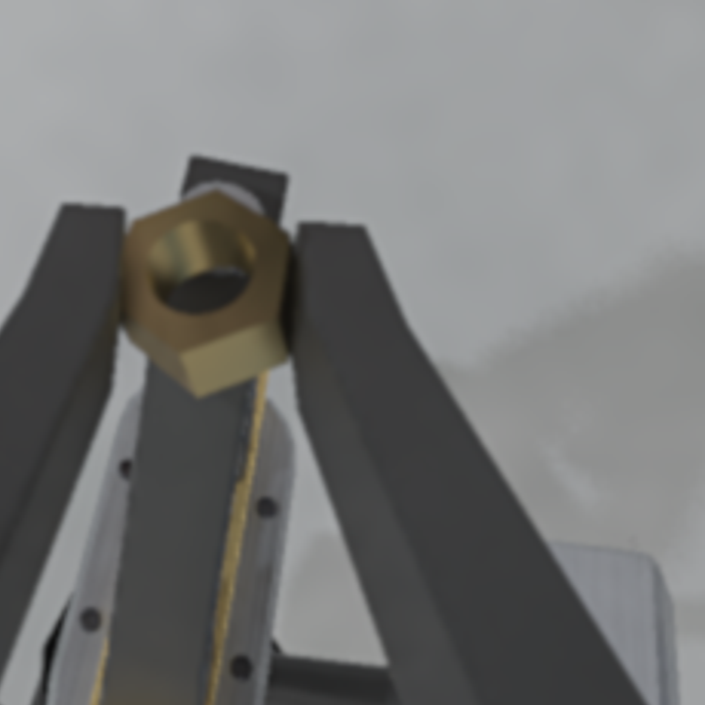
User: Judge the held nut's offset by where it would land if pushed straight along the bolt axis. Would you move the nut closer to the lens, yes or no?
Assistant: No
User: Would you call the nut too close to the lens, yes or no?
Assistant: Yes
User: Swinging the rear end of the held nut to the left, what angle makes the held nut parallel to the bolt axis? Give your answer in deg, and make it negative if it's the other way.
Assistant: -14
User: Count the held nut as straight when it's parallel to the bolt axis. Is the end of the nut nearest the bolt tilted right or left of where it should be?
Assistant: right
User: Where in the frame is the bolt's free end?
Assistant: [220, 216]
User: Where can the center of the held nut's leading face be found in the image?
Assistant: [216, 312]
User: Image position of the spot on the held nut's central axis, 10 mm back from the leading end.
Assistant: [199, 267]
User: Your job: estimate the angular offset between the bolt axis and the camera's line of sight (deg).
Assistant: 36 degrees
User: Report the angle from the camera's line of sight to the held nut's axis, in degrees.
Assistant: 32 degrees
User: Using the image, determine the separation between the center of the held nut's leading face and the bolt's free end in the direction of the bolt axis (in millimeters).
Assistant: 3 mm
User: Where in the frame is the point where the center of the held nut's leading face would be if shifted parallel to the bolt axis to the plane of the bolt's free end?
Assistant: [214, 323]
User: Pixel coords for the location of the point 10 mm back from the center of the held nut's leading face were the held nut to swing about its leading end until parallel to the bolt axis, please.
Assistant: [222, 266]
